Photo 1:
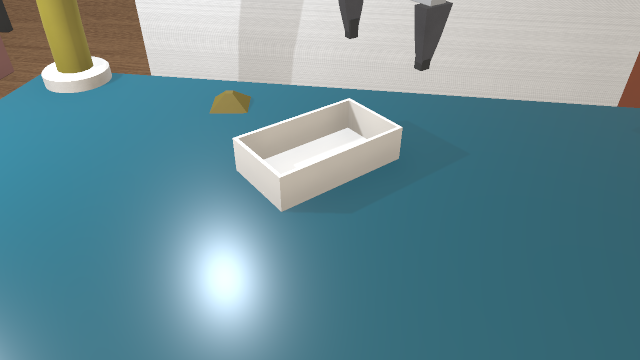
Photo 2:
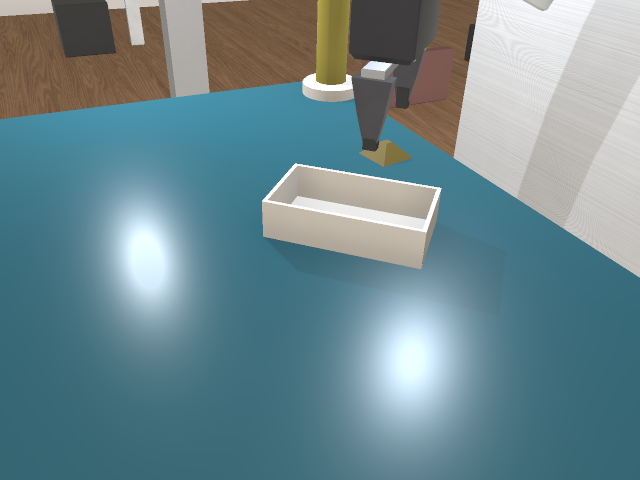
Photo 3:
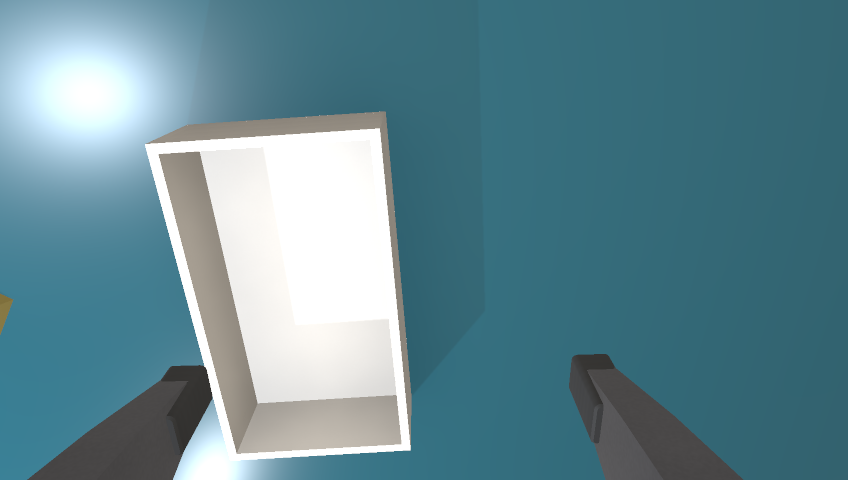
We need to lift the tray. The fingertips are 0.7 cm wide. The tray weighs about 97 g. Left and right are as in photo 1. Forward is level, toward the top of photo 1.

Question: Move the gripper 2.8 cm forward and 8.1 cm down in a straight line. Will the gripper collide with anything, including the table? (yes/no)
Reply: no
